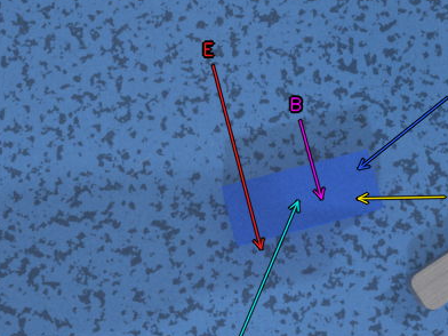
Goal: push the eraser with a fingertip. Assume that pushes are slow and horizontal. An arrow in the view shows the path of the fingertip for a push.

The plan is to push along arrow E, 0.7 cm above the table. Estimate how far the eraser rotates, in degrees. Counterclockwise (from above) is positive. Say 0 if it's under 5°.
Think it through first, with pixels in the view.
The push goes from [212, 65] to [261, 248].
In the view, it goes mostly down.
The center of mass is at [300, 198].
The push's line passes left of the center of mass.
Pushing down, left of the center of mass, turns it counterclockwise.
Answer: 47
